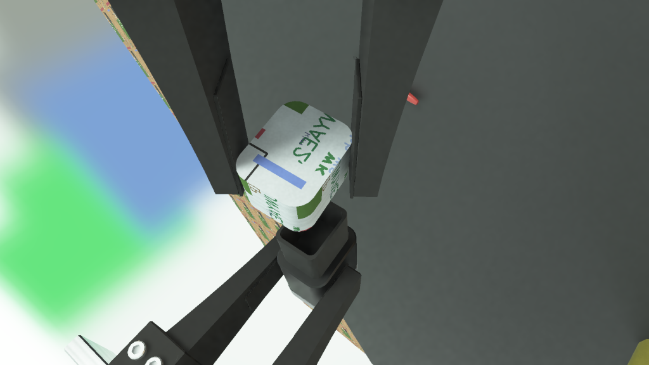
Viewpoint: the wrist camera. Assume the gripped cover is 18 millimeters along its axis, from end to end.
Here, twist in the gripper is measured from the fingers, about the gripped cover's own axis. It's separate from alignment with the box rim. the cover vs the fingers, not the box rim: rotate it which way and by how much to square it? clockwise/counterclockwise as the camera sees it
counterclockwise, 31°

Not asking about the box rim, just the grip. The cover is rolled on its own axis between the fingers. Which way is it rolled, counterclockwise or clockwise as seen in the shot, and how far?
Clockwise, 31°

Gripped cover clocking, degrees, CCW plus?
-31°

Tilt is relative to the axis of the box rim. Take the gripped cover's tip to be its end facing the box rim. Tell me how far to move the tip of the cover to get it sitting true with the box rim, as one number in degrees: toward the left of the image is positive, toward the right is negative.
-3°

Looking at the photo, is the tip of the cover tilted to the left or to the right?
To the left.

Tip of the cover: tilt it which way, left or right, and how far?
3° to the right

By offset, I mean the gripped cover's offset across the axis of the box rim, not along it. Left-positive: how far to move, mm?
-0.8 mm

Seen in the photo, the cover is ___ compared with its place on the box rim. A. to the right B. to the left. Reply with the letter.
B

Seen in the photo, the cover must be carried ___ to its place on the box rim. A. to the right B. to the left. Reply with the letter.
A

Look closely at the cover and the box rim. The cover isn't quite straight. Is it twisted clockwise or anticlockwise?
anticlockwise

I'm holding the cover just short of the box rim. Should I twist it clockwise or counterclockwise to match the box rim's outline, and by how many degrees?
Clockwise, 3 degrees.

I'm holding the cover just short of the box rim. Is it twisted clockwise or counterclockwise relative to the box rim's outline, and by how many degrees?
Counterclockwise, 3 degrees.

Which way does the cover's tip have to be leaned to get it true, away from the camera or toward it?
Toward

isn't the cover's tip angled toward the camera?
no

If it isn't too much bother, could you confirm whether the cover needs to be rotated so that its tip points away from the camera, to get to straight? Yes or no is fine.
No

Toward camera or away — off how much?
4.4 mm away from the camera.
